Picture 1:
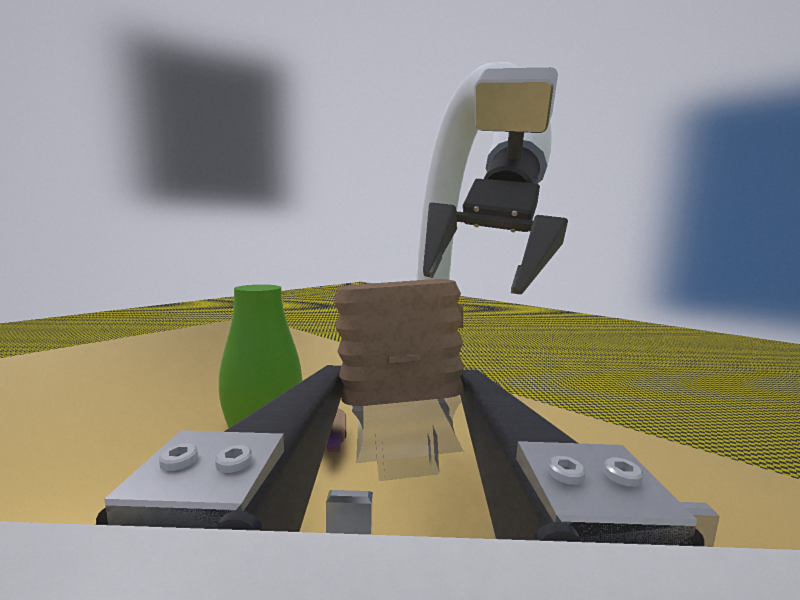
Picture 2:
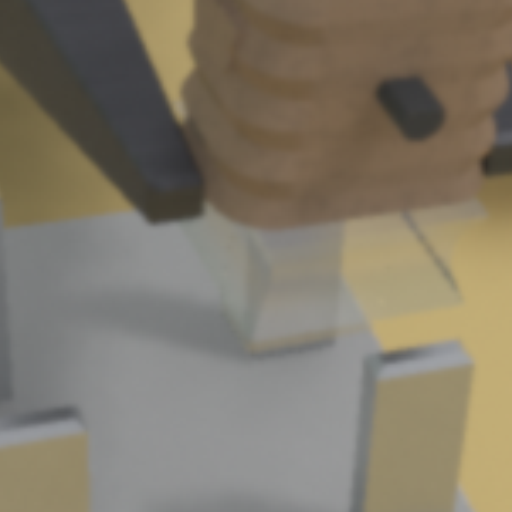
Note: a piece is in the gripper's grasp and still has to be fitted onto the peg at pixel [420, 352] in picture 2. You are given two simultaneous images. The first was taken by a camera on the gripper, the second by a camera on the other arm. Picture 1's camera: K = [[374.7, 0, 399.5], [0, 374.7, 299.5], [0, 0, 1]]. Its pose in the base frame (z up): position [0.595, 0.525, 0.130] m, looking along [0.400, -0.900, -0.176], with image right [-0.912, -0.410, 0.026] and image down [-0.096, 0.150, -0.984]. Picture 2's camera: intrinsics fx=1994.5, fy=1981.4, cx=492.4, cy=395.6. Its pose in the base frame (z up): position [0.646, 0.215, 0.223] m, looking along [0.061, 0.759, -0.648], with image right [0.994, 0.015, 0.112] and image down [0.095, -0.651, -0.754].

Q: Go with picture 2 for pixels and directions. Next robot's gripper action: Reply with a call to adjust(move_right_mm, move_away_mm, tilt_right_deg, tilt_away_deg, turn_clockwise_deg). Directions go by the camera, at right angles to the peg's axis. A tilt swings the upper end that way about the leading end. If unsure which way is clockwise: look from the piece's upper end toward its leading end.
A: adjust(17.2, 6.9, -6, 2, 6)

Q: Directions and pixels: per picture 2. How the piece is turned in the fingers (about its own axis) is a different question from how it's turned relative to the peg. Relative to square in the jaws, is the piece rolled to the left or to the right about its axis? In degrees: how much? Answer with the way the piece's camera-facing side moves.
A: Right, 6 degrees

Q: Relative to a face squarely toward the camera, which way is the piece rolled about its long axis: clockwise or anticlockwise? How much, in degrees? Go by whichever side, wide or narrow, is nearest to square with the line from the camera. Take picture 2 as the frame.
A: Anticlockwise, 32 degrees

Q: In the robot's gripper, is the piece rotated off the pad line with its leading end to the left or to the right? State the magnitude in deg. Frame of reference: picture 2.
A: Left, 5 degrees

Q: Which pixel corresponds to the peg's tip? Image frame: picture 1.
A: (349, 493)

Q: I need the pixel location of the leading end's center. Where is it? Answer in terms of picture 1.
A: (407, 469)

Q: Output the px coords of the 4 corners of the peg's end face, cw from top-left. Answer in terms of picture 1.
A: (332, 489), (368, 491), (367, 496), (330, 495)

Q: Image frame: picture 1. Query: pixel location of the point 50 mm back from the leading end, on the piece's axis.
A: (397, 315)

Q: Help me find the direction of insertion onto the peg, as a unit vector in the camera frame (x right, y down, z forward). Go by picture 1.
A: [-0.03, 0.98, 0.18]

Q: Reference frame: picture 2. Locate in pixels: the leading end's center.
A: (296, 319)

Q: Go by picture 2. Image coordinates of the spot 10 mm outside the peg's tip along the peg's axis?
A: (426, 296)

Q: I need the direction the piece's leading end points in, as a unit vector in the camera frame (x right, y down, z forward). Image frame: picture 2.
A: [-0.22, 0.72, 0.66]

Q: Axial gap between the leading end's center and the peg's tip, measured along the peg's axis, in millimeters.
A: 9.4 mm

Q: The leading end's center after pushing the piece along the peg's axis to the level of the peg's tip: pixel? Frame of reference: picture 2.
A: (293, 372)

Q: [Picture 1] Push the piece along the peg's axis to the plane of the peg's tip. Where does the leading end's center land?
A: (406, 495)
